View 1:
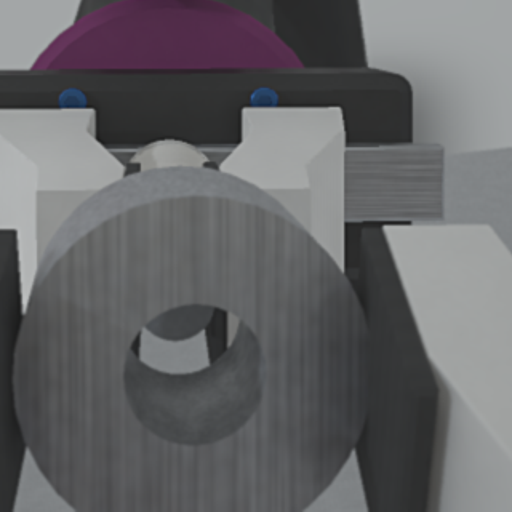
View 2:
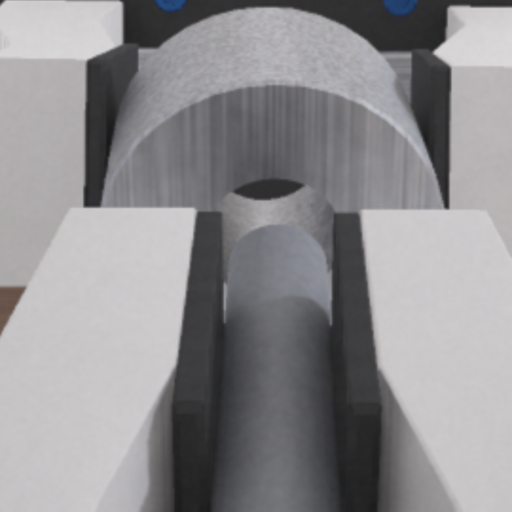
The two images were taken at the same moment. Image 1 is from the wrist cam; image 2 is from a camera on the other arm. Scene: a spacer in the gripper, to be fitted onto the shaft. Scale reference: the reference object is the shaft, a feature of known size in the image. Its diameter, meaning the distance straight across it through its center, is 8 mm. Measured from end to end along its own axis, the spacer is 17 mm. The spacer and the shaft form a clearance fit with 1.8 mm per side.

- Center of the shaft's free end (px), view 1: (175,302)
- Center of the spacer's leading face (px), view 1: (180,314)
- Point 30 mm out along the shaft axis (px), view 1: (181,418)
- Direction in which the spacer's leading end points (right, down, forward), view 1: [-0.07, -0.05, 1.00]
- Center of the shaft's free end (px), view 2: (277,267)
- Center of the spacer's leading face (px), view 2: (273,239)
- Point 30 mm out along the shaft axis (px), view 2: (278,106)
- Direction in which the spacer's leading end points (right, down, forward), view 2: [0.05, 0.34, -0.94]
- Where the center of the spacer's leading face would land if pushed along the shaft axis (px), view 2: (272,267)
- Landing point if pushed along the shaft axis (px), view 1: (179,303)
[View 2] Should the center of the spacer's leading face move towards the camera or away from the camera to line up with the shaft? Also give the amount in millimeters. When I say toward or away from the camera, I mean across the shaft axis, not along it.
0.0 mm
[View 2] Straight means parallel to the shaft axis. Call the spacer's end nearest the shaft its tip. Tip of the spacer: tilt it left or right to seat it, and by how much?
Left by 3.1°
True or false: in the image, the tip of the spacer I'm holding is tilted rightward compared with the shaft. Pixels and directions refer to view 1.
False
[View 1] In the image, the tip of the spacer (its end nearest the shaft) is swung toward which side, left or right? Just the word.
left
